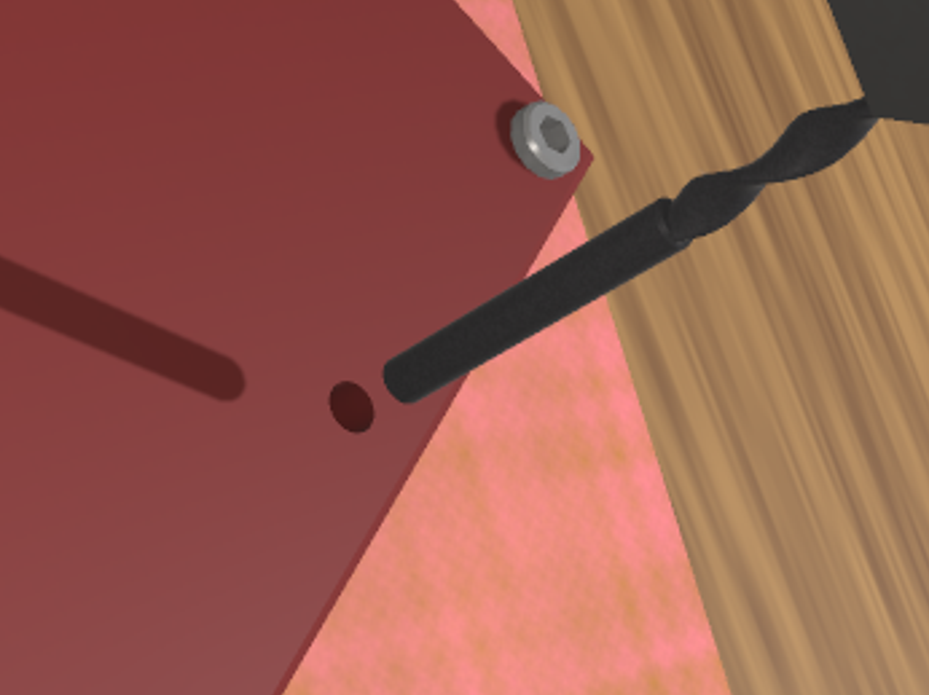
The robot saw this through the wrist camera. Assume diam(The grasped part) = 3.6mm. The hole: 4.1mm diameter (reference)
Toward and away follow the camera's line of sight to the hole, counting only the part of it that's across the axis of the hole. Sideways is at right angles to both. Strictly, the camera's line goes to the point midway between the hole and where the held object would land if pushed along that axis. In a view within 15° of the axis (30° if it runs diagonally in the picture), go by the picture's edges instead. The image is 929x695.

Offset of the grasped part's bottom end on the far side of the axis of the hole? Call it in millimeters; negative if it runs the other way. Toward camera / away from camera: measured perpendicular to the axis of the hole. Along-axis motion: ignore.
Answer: -2
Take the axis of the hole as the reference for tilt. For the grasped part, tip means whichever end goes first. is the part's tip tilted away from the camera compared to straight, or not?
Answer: no
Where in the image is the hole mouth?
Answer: (351, 407)
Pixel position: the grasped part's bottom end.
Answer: (399, 382)
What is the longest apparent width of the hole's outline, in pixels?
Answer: 55 px
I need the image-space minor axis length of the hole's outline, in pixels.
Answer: 41 px
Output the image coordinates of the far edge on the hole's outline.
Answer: (370, 397)
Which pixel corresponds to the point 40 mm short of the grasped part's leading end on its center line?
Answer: (829, 131)
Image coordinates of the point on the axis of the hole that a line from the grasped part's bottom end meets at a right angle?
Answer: (419, 371)
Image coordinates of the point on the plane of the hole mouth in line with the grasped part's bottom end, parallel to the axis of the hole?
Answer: (331, 418)
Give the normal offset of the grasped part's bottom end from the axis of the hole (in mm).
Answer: 2 mm
